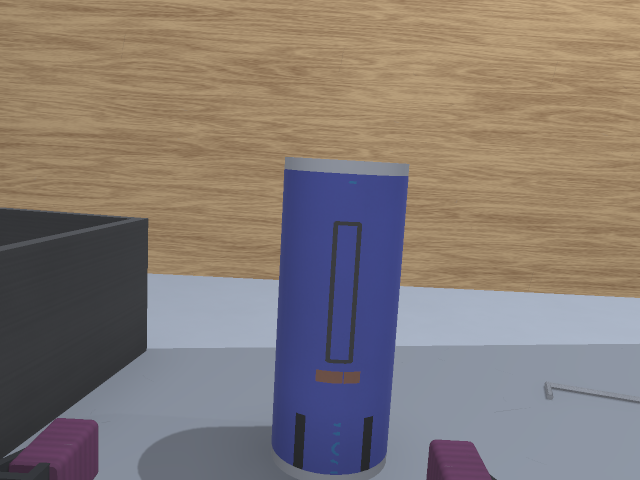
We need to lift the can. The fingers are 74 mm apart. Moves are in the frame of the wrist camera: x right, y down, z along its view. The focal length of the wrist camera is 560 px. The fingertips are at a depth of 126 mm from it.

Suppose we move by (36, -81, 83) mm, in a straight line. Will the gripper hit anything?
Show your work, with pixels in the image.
Path of the gripper's tip: (263, 457) to (380, 154)
Height above the table: 67 mm to 137 mm
Nothing is in the way.
Answer: No

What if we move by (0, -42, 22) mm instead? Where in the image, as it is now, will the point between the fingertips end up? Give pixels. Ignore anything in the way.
(271, 265)

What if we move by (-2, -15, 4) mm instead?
(256, 385)

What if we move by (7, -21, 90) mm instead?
(304, 313)

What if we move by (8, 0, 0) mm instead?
(297, 457)
